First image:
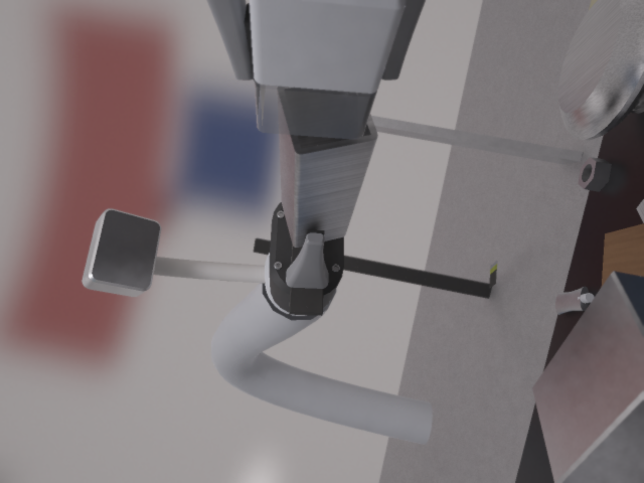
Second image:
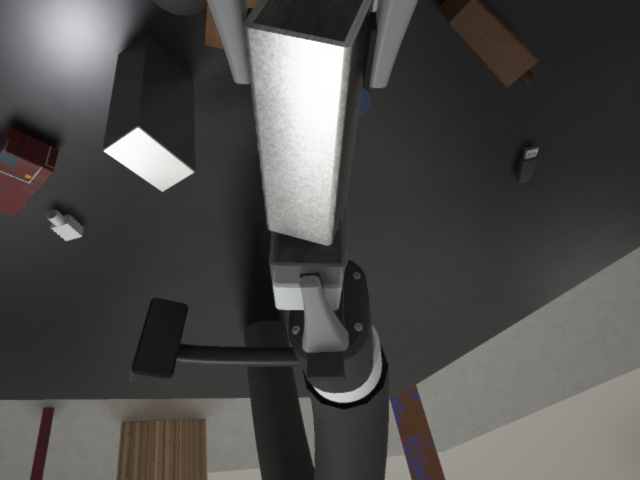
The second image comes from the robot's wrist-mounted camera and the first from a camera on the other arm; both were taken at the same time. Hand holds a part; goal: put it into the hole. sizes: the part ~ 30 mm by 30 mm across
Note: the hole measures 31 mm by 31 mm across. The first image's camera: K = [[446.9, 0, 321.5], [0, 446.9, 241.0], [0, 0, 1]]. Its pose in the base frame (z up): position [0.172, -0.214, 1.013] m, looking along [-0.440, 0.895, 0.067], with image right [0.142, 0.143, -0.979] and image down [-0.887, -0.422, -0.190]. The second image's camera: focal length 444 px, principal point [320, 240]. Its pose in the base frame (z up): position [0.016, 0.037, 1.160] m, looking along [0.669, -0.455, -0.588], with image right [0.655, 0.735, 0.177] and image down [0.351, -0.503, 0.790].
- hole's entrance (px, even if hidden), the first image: [311, 92]
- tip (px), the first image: [326, 111]
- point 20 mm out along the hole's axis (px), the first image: [307, 127]
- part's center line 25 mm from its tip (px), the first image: [322, 149]
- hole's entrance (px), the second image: [308, 233]
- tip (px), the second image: [308, 211]
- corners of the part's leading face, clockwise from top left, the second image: [287, 179], [348, 195], [330, 246], [265, 229]
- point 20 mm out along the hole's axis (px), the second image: [308, 208]
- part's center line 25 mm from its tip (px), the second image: [308, 174]
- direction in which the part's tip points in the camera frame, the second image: [-0.03, 0.55, 0.84]
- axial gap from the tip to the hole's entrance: 9.1 mm
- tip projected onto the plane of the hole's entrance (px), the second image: [308, 222]
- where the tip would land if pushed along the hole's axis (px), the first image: [330, 94]
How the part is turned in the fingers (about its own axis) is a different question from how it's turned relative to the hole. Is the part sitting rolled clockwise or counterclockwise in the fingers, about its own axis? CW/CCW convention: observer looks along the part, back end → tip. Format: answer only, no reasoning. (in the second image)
clockwise
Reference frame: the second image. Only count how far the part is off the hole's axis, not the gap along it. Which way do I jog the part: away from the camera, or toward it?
toward
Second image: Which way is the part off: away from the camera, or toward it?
away
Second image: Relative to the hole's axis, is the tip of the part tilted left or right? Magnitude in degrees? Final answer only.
left, 0.3°
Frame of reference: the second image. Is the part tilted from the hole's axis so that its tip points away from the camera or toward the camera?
toward
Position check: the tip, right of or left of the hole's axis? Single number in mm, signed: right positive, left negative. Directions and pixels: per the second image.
-0.2
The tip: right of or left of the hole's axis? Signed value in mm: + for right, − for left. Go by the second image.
-0.2
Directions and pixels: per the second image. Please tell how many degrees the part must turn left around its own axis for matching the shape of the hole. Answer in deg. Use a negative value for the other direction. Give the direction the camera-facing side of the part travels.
-16.1
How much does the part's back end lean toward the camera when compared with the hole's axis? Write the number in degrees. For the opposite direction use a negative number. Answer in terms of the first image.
-0.5
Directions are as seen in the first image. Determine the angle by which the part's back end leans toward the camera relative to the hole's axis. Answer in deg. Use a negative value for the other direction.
-0.5
